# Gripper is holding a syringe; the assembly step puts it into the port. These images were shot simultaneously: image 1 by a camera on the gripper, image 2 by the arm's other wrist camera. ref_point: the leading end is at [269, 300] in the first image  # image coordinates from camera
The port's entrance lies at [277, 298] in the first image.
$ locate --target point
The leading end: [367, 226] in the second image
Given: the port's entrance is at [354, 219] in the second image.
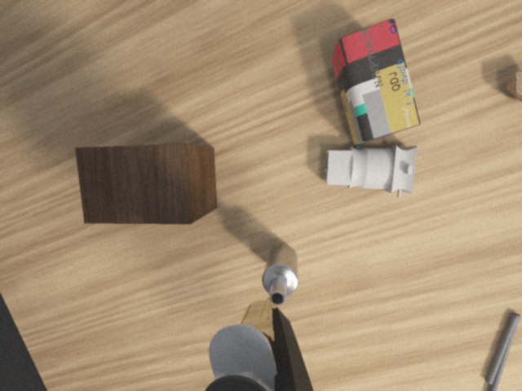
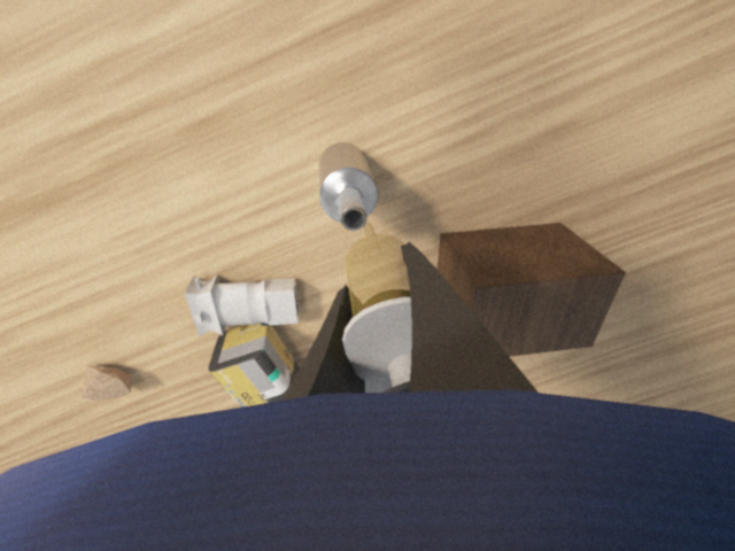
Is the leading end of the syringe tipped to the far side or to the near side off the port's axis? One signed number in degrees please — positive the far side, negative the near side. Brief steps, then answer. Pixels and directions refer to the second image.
If it were straight, the syringe would be seen about 27° from end-on
It's seen about 32° from end-on
Its rear end leans 32 - 27 = 5° to the far side, so its leading end points to the near side
Answer: -5
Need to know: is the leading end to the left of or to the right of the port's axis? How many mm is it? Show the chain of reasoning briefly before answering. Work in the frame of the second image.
Leading end at [367, 226], port at [354, 219]
Gap along the axis ≈ 4.8 mm
Pushed straight in, it lands at [366, 221]
Its miss has a component of 11.5 px right
Scale that way ≈ 2.38 px/mm
Offset = 11.5 / 2.38 = 4.8 mm
Answer: Right, 4.8 mm
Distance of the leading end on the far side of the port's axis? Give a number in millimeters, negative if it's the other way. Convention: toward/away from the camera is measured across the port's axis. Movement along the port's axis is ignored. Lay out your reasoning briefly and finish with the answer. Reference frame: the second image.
The second image: leading end at [367, 226], port at [354, 219]
The first image: leading end at [269, 300], port at [277, 298]
Let g be the gap along the axis, d the offset away from the second image's camera, and s the offset to the right in the second image
s ≈ 4.8 mm
In the second image it looks 4.0 mm out along the axis: 0.43 g + 0.9 d - 0.03 s = 4.0
In the first image it looks 1.8 mm out along the axis: 0.51 g - 0.82 d + 0.27 s = 1.8
Solving: g = 4.7 mm, d = 2.3 mm
Answer: 2.3
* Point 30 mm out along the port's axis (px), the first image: [273, 327]
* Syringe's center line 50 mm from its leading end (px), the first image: [255, 349]
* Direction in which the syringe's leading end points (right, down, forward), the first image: [0.15, -0.05, 0.99]
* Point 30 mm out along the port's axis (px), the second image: [361, 255]
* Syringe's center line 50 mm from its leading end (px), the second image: [391, 311]
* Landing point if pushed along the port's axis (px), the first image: [269, 296]
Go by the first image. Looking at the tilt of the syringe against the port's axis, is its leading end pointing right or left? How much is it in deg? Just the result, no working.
Right, 2°
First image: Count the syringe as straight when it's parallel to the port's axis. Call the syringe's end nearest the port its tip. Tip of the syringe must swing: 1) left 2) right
1
